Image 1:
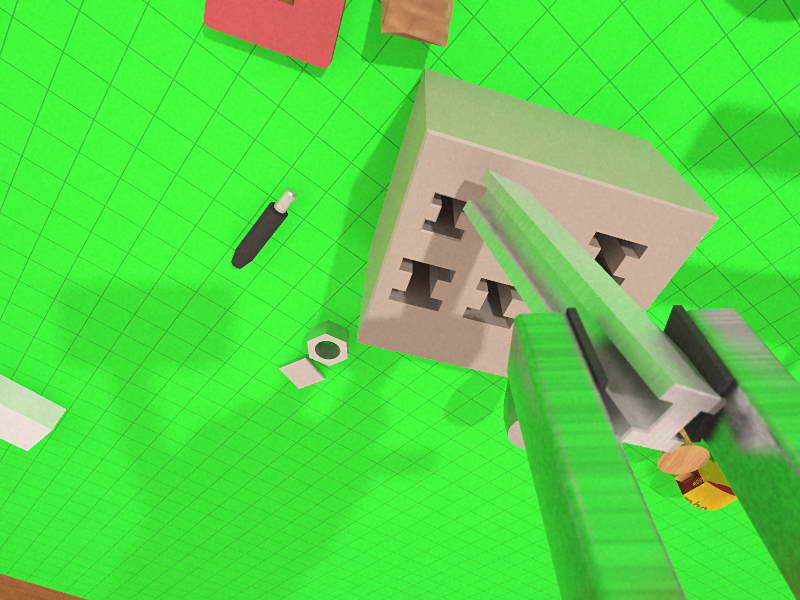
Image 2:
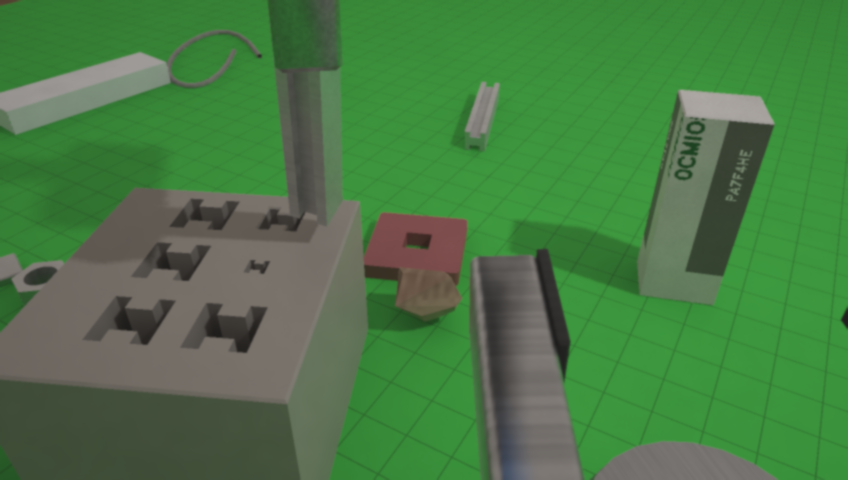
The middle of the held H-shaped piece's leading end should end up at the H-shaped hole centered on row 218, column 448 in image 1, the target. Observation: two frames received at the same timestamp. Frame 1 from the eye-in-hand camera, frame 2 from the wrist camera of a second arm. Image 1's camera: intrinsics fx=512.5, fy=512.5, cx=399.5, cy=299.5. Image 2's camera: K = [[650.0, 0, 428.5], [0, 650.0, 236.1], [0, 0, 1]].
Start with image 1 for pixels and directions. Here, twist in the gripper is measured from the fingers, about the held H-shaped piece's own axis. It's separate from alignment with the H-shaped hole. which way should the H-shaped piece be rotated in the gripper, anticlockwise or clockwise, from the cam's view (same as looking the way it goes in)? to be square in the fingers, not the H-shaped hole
anticlockwise

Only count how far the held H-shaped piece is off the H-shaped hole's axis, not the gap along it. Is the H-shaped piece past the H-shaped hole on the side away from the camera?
No

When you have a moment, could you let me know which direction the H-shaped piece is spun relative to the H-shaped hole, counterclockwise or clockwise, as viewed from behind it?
Clockwise

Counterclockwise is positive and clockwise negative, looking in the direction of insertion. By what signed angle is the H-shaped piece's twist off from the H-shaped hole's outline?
-11°

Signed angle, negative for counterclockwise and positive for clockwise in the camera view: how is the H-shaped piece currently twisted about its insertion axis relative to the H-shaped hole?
11°

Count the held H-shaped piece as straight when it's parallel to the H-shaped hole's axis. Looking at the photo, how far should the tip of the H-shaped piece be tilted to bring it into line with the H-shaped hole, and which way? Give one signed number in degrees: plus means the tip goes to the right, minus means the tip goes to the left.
13°

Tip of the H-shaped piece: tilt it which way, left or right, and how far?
13° to the right

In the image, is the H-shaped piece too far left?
No
